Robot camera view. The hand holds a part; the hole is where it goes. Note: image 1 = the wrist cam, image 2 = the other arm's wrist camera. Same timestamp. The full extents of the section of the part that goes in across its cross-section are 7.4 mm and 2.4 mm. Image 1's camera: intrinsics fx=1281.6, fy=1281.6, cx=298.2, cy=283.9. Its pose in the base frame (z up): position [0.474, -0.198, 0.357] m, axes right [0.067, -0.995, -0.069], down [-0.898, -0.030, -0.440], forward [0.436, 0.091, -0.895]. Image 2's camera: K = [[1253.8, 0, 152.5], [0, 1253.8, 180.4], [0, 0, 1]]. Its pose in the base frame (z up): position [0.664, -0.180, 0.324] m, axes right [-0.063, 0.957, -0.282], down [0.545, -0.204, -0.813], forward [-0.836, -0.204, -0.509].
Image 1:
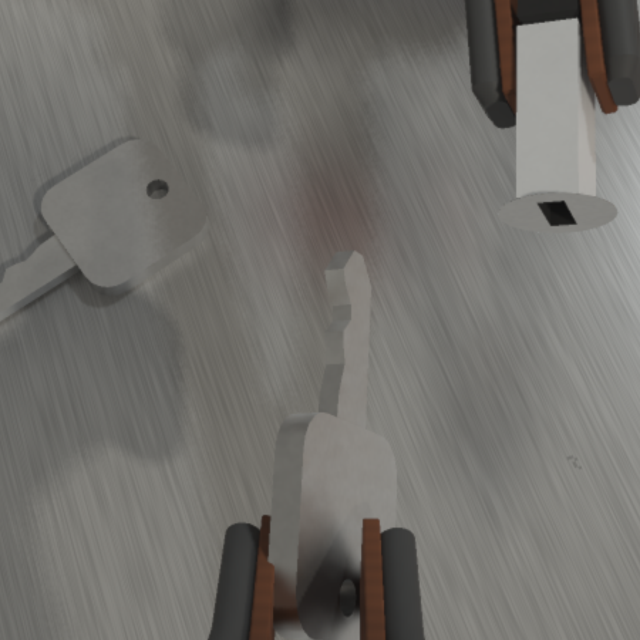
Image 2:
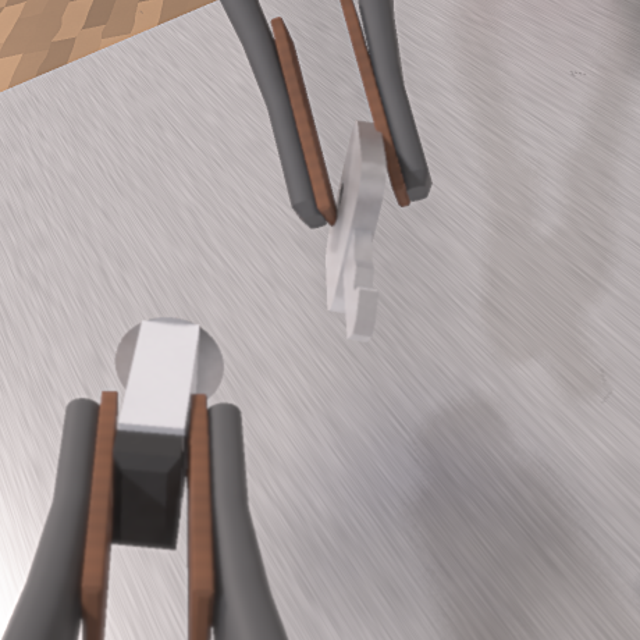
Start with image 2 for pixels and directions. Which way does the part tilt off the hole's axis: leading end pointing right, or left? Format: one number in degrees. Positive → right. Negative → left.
0

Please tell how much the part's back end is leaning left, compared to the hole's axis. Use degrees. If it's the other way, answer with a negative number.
0

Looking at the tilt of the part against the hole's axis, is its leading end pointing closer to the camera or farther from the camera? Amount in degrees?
0°

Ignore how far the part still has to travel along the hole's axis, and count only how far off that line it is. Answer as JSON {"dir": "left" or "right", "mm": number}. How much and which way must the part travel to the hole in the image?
{"dir": "left", "mm": 23.5}

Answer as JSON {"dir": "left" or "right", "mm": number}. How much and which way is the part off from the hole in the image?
{"dir": "right", "mm": 23.5}

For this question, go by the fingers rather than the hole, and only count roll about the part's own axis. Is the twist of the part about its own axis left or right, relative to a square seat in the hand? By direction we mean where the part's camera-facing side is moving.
right

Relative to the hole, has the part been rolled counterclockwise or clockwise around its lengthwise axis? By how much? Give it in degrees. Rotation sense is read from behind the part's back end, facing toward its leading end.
counterclockwise, 7°

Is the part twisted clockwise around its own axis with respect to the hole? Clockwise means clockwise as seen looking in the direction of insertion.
no

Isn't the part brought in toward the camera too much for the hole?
Yes

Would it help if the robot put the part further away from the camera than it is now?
Yes

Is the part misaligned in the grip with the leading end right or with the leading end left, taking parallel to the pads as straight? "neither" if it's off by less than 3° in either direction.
neither

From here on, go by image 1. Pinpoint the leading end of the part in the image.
(349, 254)

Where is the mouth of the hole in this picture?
(557, 213)

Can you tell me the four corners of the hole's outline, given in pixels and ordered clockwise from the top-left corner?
(536, 202), (564, 200), (577, 224), (550, 225)

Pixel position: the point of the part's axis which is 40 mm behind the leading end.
(333, 605)

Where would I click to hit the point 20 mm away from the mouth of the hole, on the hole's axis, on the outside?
(557, 384)

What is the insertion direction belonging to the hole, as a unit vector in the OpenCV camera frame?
[0.05, -0.96, 0.28]

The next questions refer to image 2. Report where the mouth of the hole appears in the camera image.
(169, 365)

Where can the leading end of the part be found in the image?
(363, 327)

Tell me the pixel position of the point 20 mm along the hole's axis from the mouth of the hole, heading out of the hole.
(183, 286)

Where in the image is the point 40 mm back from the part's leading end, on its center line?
(352, 193)

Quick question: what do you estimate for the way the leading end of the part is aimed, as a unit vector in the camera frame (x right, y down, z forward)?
[-0.11, 0.40, -0.91]

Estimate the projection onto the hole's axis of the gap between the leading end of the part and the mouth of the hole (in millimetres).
4.8 mm

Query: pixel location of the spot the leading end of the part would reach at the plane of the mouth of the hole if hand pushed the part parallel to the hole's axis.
(365, 348)

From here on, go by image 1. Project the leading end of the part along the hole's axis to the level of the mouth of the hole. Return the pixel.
(351, 215)

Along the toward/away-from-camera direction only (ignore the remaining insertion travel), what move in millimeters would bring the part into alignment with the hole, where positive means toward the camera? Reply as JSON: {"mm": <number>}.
{"mm": 1.8}

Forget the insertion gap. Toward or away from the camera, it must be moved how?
Toward the camera
